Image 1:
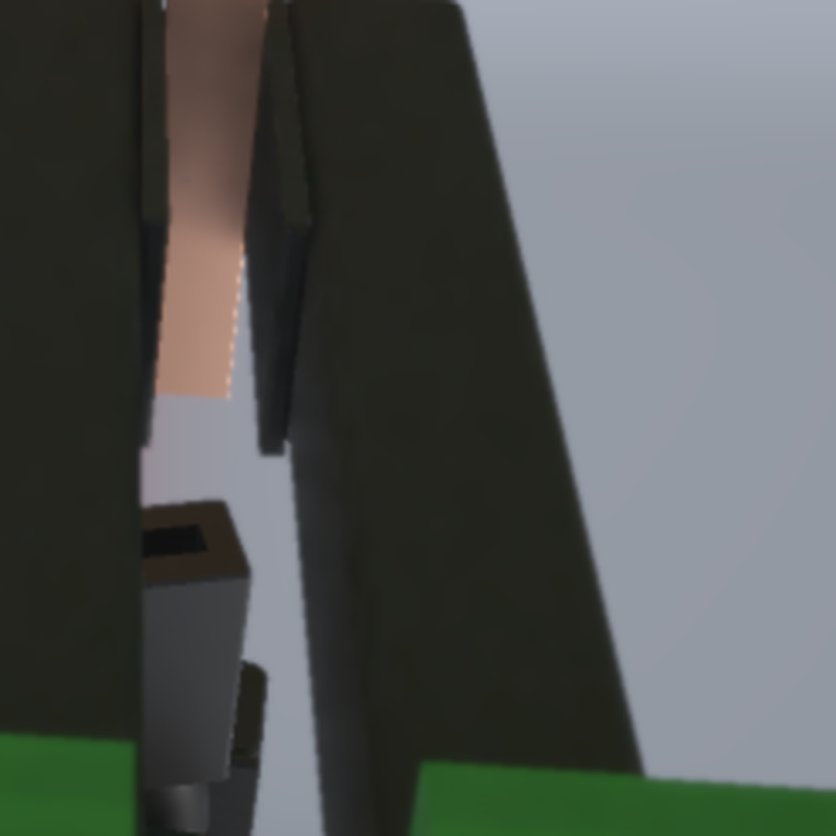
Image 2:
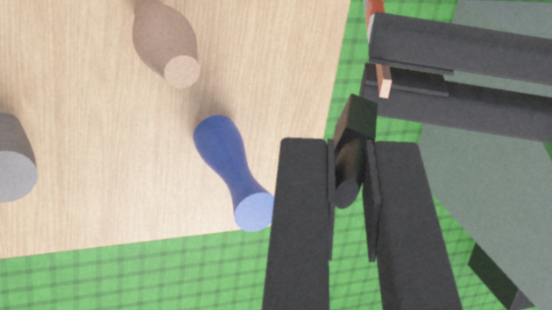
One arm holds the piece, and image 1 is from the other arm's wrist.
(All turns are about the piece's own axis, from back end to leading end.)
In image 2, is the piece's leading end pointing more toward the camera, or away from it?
Away

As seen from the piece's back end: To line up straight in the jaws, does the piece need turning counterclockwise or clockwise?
Counterclockwise
